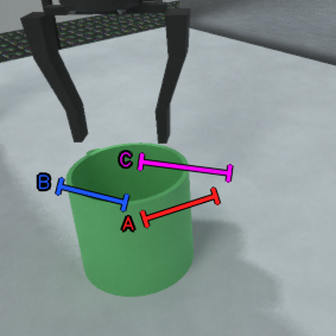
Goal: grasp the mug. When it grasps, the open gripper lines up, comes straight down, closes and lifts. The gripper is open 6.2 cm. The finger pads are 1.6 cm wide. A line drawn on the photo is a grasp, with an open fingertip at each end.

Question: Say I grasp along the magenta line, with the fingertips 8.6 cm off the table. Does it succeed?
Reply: No.
